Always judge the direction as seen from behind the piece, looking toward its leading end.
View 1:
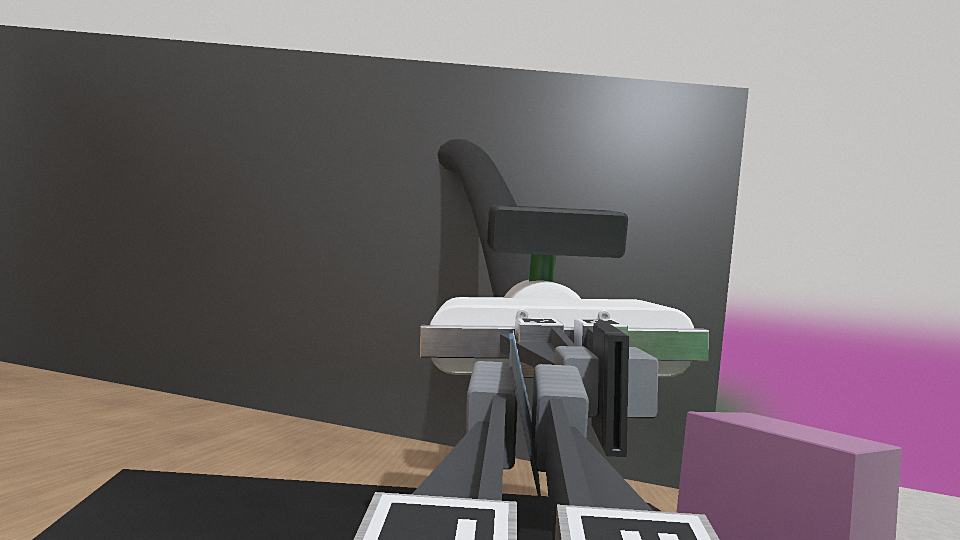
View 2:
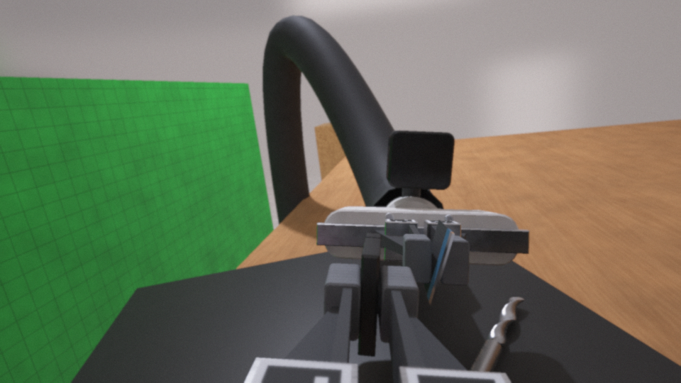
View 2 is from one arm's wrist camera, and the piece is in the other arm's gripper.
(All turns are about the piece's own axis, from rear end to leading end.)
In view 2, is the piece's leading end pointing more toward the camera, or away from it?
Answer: toward
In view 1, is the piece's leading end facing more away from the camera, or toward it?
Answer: away
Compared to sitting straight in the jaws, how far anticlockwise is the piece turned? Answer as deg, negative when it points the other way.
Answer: 14
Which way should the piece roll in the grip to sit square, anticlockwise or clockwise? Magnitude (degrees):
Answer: 14° clockwise
